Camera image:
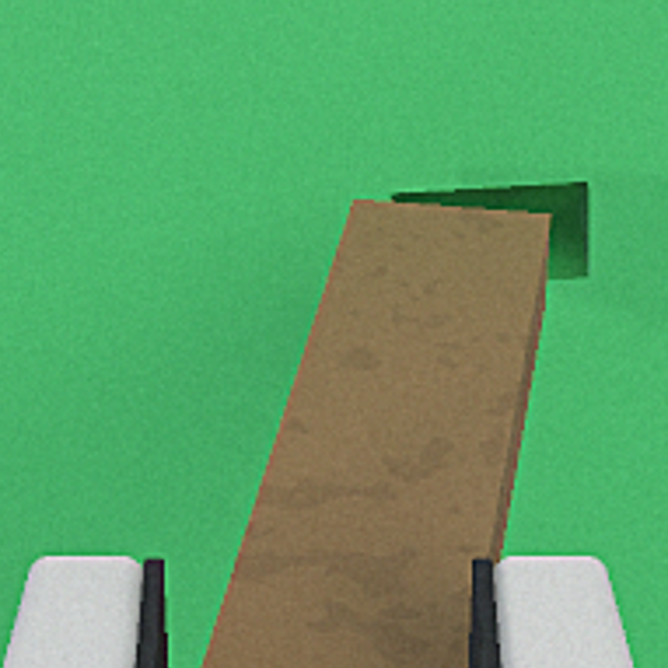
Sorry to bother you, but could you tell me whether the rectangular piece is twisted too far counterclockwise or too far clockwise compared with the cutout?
Clockwise
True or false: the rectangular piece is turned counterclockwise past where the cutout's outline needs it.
False
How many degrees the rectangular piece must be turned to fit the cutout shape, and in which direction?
4.0° counterclockwise
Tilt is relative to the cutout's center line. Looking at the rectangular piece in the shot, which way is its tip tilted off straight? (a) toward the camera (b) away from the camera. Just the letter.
b
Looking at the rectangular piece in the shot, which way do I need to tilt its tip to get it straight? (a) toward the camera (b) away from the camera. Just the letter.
a
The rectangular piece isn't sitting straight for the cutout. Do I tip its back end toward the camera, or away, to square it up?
Away
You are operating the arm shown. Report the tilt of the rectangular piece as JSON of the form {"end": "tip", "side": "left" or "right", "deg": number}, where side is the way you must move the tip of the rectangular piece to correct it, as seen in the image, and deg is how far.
{"end": "tip", "side": "left", "deg": 8.8}
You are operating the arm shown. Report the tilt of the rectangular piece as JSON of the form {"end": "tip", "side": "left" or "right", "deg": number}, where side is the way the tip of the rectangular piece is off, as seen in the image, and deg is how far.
{"end": "tip", "side": "right", "deg": 8.8}
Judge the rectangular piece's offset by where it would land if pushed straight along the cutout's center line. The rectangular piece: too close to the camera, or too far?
Too close
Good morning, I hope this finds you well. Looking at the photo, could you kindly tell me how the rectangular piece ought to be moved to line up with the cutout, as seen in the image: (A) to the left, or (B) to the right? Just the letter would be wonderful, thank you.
B
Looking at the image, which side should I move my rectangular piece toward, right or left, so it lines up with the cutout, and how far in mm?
Right, 2 mm
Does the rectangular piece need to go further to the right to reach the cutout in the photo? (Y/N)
Y
